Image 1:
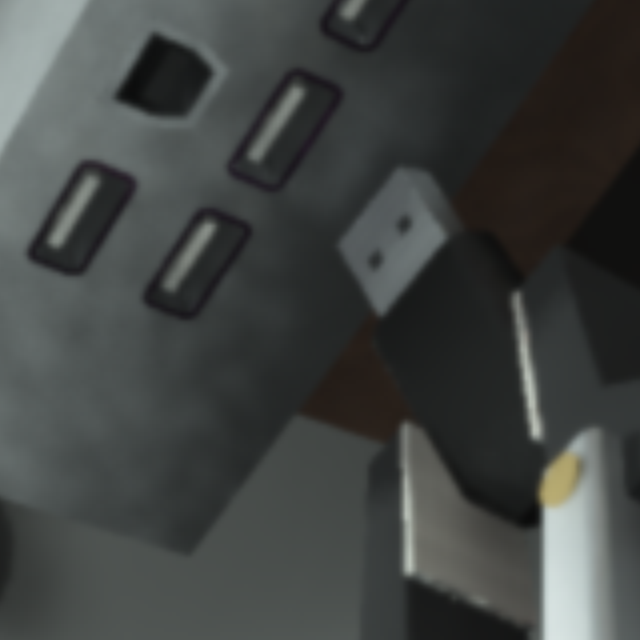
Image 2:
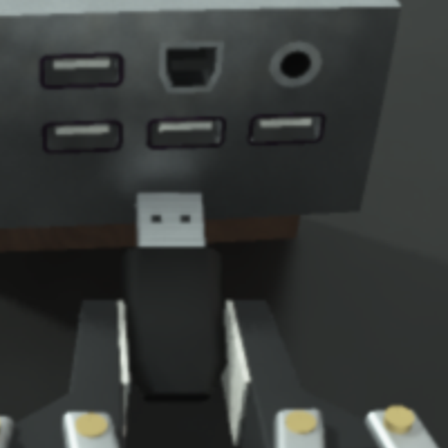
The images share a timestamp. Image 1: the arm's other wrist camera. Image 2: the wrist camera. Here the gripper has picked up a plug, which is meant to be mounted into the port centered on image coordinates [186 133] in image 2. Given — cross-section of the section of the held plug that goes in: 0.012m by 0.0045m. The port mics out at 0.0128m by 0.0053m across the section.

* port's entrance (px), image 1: (284, 131)
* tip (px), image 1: (382, 208)
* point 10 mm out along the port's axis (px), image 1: (300, 184)
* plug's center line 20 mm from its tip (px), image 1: (467, 344)
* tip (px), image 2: (168, 198)
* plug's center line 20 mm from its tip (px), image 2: (173, 295)
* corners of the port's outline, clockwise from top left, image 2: (151, 122), (221, 120), (219, 143), (150, 146)
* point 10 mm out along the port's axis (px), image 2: (194, 167)
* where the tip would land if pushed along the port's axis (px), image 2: (167, 191)
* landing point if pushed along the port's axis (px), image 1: (378, 198)

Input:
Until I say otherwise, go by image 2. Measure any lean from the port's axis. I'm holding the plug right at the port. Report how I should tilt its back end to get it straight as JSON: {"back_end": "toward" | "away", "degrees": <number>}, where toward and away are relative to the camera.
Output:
{"back_end": "toward", "degrees": 18}

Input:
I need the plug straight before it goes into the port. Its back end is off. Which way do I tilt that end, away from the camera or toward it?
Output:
Toward the camera.

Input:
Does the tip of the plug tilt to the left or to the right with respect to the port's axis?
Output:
right

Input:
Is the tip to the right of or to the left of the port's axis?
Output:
left

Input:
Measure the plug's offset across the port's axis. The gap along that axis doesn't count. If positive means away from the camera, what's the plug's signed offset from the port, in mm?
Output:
+12.7 mm

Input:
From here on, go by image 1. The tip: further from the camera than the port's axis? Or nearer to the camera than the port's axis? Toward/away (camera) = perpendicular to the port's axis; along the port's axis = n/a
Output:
further

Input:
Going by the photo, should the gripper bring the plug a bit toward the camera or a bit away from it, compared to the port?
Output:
A bit toward the camera, 11.9 mm.
